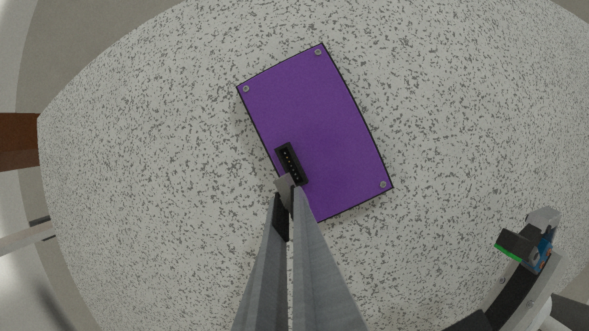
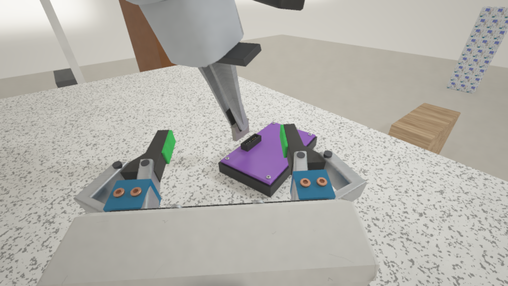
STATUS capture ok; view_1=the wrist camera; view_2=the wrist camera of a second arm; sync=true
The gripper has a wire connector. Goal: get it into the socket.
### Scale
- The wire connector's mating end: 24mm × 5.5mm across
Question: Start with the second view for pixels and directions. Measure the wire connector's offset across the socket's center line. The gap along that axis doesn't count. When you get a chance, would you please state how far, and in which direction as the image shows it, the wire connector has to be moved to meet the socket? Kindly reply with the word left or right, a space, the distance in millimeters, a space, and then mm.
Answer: right 11.5 mm
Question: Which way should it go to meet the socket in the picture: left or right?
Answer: Right
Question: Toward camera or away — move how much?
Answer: 9.0 mm away from the camera.
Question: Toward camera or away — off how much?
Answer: 9.0 mm toward the camera.
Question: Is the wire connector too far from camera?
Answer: No
